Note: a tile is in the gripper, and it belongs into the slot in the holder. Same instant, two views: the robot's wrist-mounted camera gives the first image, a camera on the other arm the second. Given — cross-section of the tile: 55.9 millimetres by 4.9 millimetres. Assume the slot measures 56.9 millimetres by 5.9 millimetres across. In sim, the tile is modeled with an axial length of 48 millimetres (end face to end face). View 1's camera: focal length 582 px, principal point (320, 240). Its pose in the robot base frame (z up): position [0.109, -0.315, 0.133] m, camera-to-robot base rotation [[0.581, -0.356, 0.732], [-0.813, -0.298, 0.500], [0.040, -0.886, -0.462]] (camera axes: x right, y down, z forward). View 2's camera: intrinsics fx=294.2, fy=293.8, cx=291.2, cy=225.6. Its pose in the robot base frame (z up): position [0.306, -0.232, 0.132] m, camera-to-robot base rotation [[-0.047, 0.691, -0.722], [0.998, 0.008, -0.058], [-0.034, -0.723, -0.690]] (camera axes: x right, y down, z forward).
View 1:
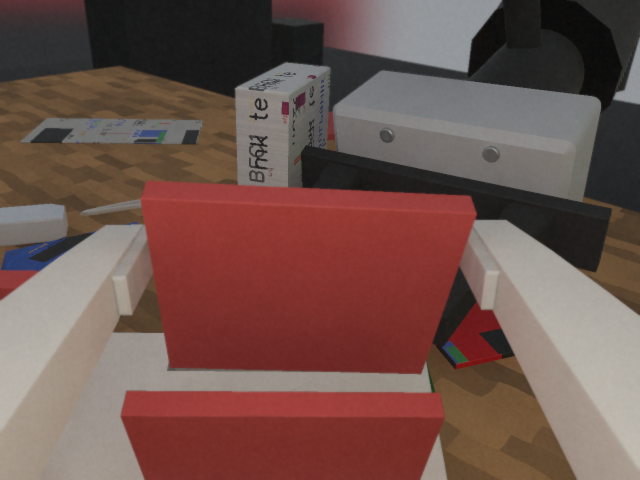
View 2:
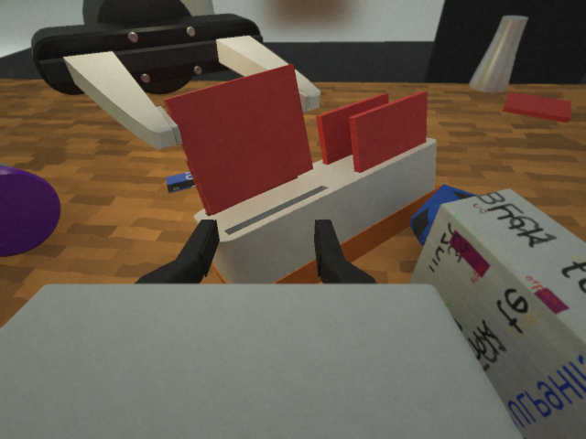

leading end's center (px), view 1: (297, 362)
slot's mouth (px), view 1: (286, 361)
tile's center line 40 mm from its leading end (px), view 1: (308, 232)
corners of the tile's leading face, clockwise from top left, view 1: (173, 349), (418, 356), (421, 374), (169, 368)
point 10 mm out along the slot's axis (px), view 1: (287, 336)
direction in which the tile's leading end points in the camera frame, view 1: [-0.08, 0.72, 0.69]
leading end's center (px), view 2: (264, 189)
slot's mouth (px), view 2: (279, 207)
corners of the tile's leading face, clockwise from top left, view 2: (209, 212), (307, 167), (313, 169), (213, 215)
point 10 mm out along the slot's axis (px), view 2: (275, 188)
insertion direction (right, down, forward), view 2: [0.20, 0.85, 0.48]
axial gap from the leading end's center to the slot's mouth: 9 mm
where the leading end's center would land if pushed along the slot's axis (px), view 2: (269, 206)
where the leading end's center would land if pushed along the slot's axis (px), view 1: (296, 384)
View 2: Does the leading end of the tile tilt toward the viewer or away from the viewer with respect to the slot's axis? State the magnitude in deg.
away, 1°
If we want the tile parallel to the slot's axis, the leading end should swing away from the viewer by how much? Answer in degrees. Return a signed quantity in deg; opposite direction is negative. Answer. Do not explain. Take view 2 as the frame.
-1
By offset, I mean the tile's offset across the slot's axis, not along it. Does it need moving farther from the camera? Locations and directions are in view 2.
No.
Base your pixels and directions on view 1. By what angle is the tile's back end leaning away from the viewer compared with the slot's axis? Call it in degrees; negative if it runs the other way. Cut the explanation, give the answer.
1
